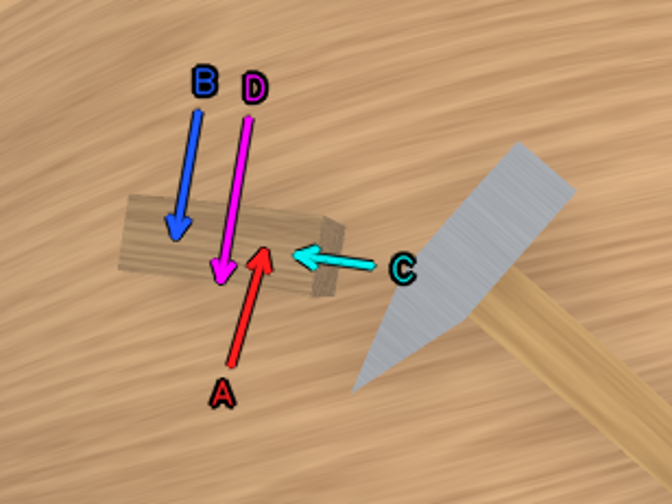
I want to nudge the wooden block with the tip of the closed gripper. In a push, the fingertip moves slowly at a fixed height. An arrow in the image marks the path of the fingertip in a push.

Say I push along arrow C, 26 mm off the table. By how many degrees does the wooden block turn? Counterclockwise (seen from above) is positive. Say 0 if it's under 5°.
0
